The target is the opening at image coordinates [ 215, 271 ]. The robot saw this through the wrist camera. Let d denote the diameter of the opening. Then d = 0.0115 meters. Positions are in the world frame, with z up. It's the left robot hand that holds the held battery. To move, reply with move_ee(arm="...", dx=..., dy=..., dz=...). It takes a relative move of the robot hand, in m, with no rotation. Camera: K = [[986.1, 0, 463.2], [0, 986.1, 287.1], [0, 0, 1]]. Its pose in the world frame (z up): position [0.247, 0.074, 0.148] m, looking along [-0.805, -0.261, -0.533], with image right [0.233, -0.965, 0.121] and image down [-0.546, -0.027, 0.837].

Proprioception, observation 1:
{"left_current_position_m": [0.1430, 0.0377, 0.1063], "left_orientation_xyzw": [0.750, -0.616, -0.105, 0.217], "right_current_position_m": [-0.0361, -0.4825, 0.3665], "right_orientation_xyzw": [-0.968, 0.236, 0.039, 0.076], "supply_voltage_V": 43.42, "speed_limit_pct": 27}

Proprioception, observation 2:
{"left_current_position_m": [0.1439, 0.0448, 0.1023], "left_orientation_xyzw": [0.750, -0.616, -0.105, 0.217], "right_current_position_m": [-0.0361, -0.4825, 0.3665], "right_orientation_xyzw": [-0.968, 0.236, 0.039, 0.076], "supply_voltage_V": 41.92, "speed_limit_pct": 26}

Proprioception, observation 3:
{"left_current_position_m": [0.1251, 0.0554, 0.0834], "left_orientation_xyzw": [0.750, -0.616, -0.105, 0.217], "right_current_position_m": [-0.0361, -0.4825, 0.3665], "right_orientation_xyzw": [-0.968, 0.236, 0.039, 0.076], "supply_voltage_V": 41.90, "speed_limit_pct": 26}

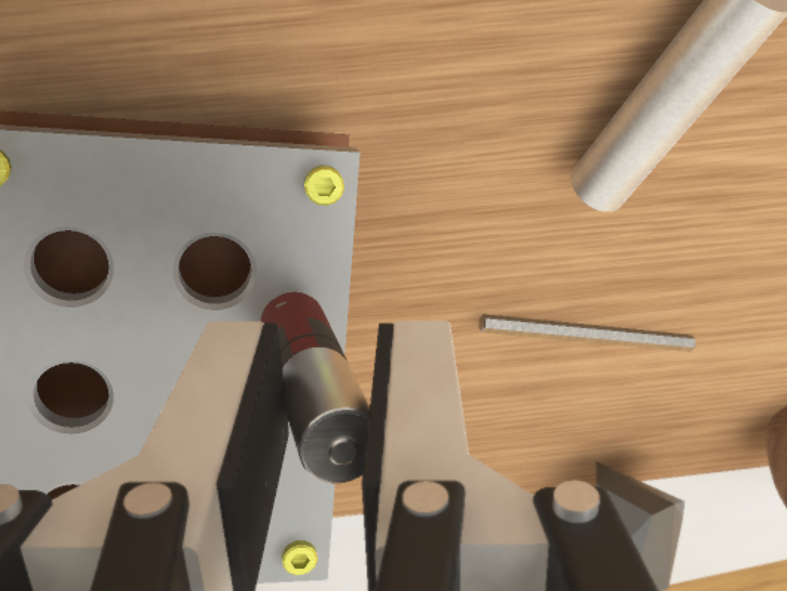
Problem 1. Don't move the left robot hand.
move_ee(arm="left", dx=0.0000, dy=0.0000, dz=0.0000)

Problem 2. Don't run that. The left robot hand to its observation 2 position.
move_ee(arm="left", dx=0.0188, dy=-0.0106, dz=0.0189)

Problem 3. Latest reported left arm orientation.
[0.750, -0.616, -0.105, 0.217]
